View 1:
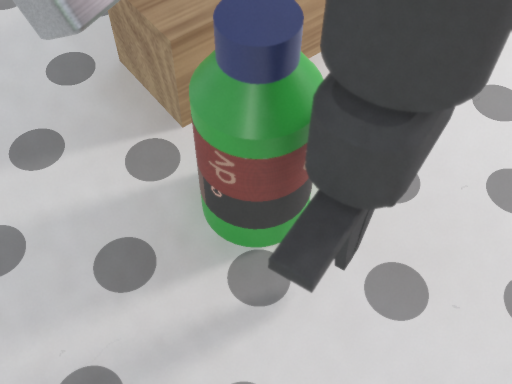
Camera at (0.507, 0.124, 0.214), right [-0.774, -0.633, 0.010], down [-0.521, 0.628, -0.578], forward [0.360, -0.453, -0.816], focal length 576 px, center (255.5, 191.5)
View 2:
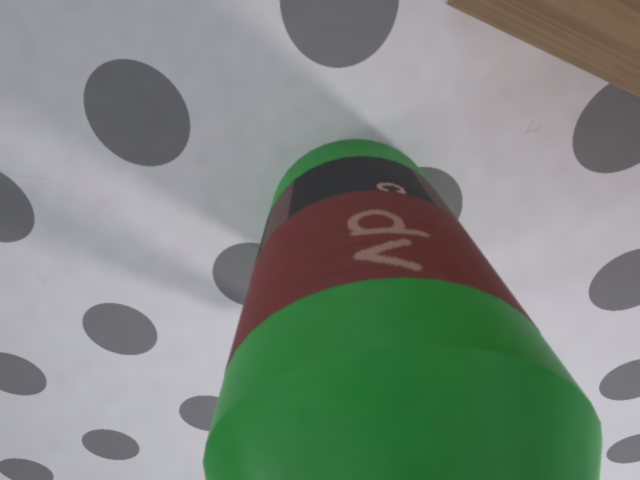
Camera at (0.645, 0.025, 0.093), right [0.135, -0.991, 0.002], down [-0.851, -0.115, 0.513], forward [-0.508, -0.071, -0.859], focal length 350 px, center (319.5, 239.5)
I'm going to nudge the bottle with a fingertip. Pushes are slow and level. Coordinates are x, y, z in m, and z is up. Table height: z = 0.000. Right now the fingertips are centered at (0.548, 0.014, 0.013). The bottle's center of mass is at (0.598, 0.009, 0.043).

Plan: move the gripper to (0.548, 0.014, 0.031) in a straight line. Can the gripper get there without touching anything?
Yes
